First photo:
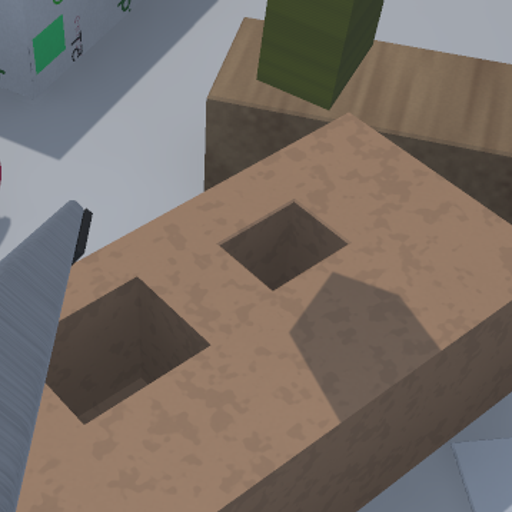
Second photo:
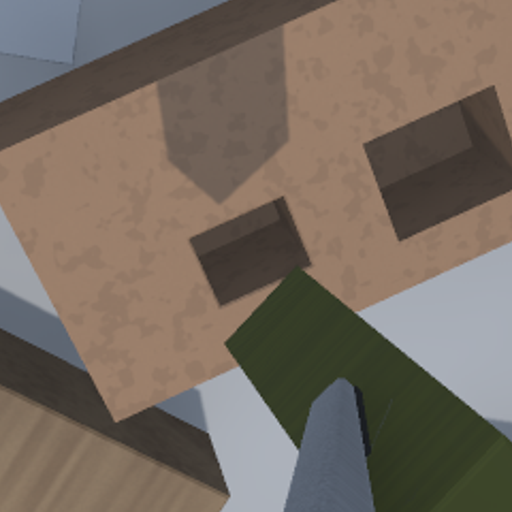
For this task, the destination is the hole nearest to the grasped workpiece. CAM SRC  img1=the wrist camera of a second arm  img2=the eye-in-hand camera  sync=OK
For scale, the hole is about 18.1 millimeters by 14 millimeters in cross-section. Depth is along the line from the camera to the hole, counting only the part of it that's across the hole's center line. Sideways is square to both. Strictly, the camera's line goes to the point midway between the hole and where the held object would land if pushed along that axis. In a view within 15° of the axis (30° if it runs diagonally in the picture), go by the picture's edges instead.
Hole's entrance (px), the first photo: (284, 243)
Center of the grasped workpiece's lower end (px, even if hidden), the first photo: (314, 64)
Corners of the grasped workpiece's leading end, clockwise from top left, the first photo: (303, 22), (367, 48), (326, 109), (260, 81)
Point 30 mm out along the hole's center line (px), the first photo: (299, 104)
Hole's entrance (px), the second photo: (251, 252)
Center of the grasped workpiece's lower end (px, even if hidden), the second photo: (287, 329)
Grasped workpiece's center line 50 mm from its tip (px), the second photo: (382, 430)
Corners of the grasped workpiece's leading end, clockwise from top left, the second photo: (296, 269), (346, 316), (279, 388), (228, 342)
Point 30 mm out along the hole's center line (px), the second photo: (287, 314)
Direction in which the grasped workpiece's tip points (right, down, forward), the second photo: [-0.22, -0.27, 0.94]
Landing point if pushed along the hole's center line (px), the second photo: (243, 250)
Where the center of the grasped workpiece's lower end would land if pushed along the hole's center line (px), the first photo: (293, 243)

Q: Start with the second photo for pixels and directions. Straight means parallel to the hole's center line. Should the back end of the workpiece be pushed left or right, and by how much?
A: Left, 4°

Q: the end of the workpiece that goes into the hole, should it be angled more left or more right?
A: right

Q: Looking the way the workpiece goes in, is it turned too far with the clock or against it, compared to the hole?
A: Against it

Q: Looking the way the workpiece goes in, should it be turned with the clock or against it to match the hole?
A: With it

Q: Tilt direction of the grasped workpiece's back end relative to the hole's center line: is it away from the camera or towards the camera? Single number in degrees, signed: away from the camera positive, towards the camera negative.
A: -7

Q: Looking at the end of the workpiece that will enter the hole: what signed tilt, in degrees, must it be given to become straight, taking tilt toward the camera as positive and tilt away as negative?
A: 7°

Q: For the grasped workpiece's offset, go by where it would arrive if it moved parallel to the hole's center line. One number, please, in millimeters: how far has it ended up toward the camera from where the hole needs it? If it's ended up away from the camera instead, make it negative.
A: +1.2 mm

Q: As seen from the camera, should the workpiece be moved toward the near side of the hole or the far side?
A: far
